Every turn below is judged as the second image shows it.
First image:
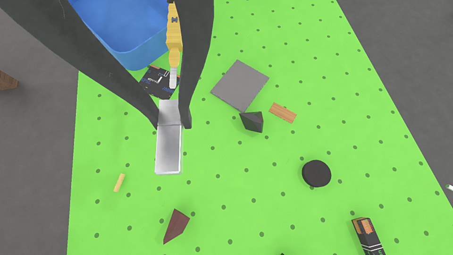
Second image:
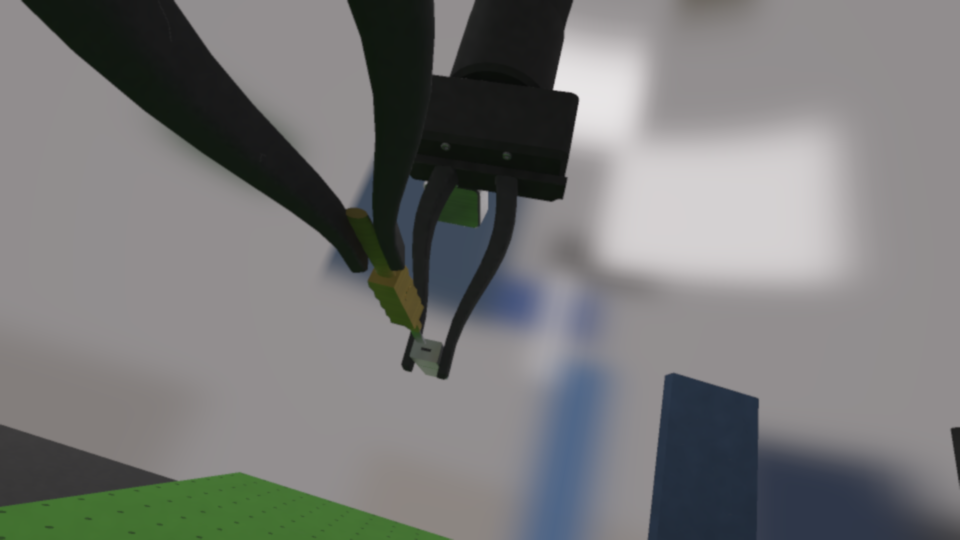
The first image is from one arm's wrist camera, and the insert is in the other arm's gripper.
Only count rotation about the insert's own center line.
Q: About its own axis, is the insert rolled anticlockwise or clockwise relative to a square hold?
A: Clockwise
